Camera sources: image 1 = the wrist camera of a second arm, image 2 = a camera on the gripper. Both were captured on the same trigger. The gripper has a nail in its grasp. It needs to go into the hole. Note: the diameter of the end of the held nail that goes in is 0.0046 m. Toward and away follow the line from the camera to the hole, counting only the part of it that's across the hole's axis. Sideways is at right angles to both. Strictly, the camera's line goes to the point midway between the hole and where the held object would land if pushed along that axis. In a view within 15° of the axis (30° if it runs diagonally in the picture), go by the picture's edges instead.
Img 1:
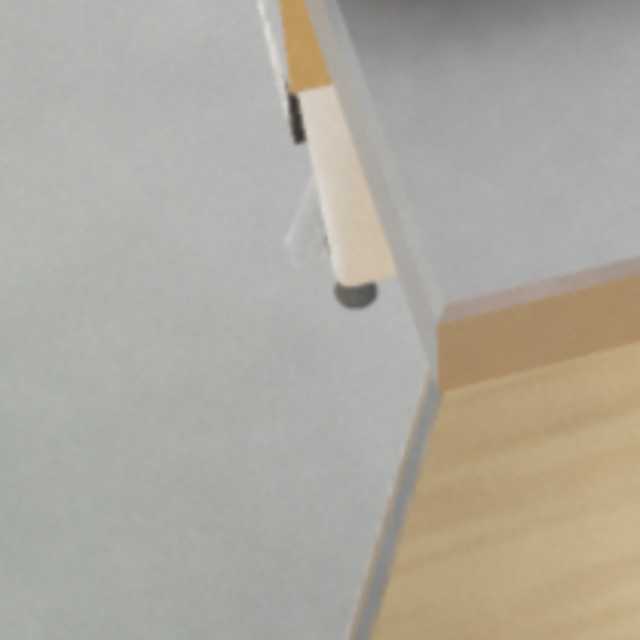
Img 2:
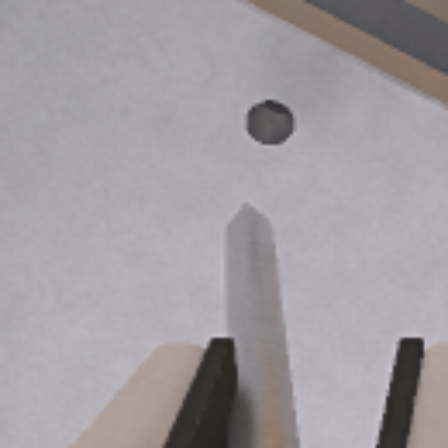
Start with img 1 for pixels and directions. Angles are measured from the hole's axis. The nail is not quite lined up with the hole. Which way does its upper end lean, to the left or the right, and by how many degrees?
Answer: To the right, 10°
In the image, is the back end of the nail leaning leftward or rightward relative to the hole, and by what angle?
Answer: Rightward, 10°
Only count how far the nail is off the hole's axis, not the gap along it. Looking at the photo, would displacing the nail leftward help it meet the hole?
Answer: No
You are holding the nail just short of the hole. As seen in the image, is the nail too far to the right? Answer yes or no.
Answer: No
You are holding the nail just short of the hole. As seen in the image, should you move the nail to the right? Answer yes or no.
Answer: Yes
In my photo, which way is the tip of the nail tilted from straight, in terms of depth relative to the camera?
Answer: Away from the camera
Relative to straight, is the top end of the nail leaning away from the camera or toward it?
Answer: It leans 14 degrees toward the camera.
